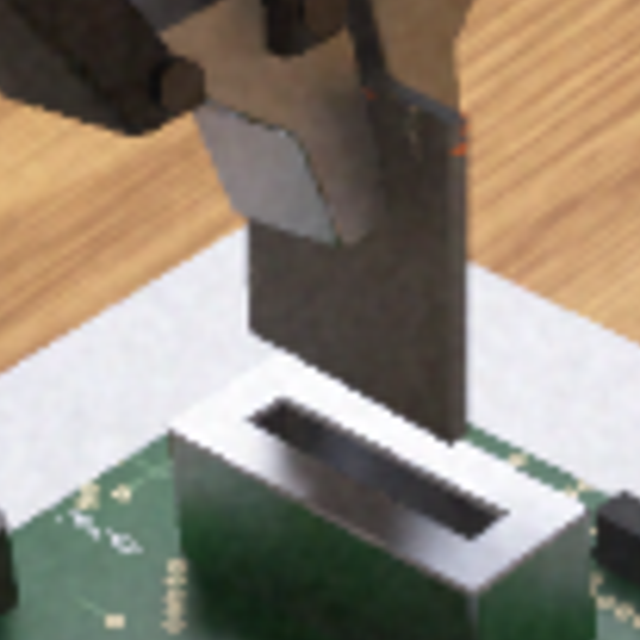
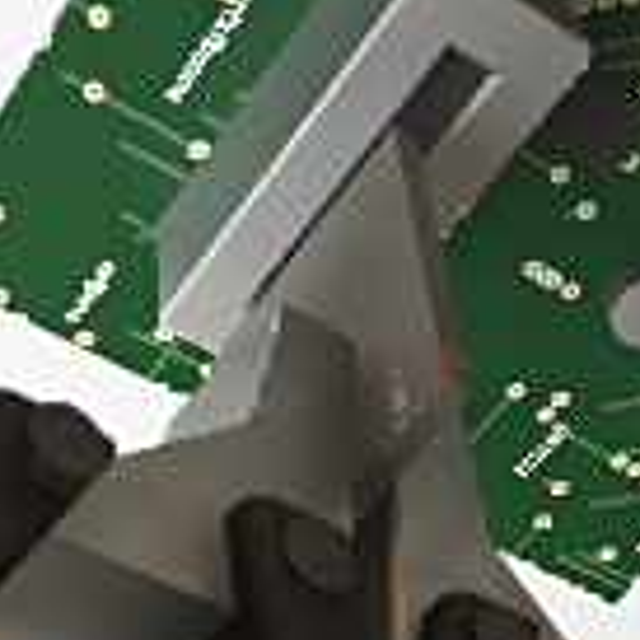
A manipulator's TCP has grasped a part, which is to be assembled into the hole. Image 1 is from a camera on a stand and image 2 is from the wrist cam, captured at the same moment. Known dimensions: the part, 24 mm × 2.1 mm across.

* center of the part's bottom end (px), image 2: (307, 257)
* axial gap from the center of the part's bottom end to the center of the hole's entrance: 4.7 mm
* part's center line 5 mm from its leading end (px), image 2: (311, 292)
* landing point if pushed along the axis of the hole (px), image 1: (361, 430)
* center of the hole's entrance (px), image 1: (375, 465)
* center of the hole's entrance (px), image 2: (366, 197)
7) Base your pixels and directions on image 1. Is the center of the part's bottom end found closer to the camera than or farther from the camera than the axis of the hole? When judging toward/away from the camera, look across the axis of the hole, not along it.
farther
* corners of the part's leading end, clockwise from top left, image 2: (393, 124), (417, 139), (230, 378), (207, 366)
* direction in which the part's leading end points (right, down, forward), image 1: [-0.07, 0.80, 0.59]
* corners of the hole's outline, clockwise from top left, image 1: (250, 419), (283, 398), (502, 513), (470, 535)
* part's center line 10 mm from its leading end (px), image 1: (355, 288)
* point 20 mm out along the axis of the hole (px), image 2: (397, 356)
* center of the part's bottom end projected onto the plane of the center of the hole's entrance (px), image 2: (302, 223)
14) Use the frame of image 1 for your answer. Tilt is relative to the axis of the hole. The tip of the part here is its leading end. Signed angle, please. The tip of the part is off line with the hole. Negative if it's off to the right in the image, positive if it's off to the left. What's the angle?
4°
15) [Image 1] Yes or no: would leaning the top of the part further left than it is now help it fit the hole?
yes
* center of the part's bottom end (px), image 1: (356, 386)
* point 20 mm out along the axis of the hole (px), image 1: (356, 272)
